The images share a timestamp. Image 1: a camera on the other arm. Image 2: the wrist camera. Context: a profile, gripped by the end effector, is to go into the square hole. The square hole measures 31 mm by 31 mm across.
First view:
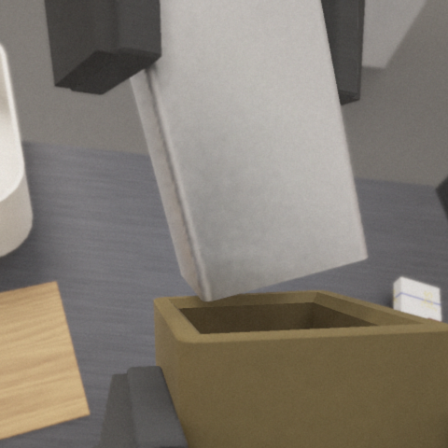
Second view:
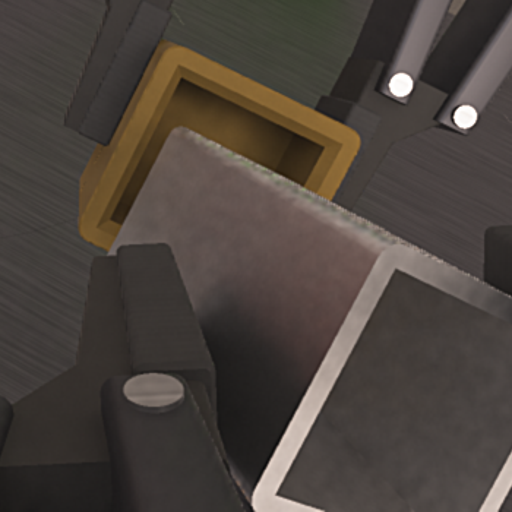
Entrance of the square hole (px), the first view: (270, 308)
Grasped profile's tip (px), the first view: (260, 266)
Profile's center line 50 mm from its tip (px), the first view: (202, 14)
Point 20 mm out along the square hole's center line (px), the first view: (269, 203)
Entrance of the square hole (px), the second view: (218, 186)
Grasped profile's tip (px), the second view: (205, 230)
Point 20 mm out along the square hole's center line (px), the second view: (243, 218)
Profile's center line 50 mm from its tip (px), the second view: (392, 389)
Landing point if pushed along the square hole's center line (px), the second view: (198, 218)
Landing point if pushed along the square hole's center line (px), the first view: (260, 302)
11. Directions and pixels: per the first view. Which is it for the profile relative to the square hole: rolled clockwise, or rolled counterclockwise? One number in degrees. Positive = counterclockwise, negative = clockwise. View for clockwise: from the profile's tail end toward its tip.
-2
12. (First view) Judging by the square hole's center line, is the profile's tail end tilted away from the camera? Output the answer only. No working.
No
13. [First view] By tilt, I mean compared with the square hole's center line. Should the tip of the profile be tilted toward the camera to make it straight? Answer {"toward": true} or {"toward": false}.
{"toward": true}
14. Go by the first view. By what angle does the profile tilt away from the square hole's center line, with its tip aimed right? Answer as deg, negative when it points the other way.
11
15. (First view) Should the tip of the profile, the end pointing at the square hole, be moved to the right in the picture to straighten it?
No
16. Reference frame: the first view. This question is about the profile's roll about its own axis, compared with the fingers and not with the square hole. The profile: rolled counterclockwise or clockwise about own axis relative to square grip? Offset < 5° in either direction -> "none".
Clockwise
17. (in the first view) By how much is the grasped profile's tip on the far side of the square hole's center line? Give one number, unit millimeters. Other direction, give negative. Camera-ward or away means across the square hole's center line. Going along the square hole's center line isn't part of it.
7.0
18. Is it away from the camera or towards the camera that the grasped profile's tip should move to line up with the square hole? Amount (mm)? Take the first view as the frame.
Towards, 7.0 mm
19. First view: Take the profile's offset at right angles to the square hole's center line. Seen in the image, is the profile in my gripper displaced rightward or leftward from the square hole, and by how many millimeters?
Leftward, 1.8 mm
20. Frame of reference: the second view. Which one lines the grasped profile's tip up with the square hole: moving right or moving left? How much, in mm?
Right, 3.7 mm
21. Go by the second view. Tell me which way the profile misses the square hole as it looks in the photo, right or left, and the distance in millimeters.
Left, 3.7 millimeters
